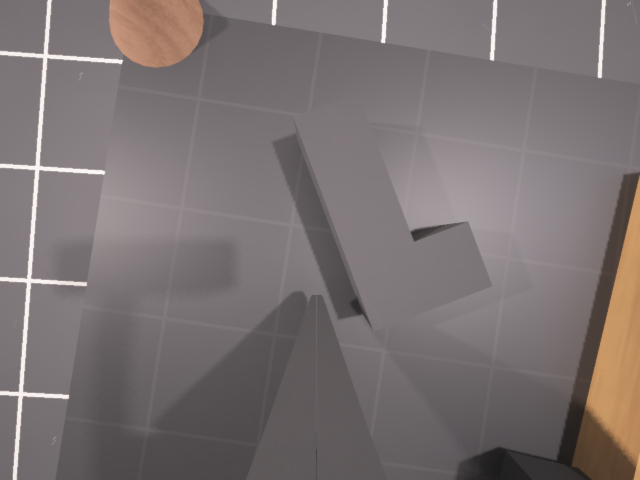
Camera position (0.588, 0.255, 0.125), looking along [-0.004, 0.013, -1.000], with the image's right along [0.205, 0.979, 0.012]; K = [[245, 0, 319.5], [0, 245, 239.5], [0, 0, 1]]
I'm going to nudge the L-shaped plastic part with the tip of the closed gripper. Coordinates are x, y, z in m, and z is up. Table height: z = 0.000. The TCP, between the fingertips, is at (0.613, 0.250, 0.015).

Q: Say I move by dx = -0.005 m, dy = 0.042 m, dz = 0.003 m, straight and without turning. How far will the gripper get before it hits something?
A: About 0.015 m
